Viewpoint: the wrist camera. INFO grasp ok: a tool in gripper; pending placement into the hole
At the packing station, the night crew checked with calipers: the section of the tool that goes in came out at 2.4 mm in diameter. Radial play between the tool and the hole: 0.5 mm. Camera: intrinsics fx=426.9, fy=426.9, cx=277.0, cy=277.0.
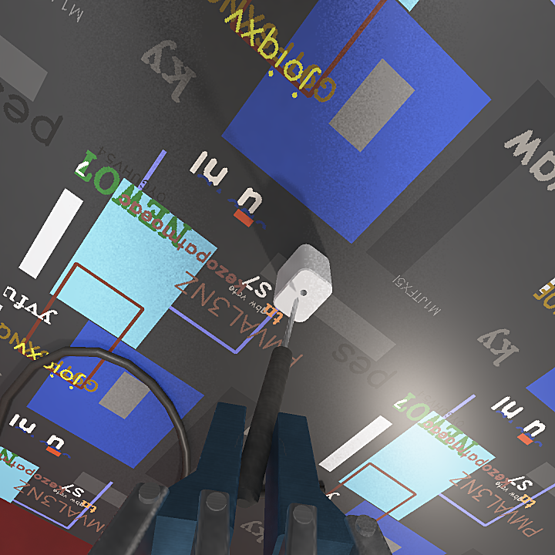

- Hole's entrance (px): (303, 292)
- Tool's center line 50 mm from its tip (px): (278, 368)
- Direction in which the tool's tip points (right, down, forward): [0.19, -0.51, 0.84]
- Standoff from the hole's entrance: 1.8 mm
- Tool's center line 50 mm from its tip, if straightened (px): (294, 358)
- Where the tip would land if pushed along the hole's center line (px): (297, 295)
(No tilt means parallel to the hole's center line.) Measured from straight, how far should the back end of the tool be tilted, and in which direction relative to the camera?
6°, toward the camera
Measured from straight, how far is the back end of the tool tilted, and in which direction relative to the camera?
6°, away from the camera
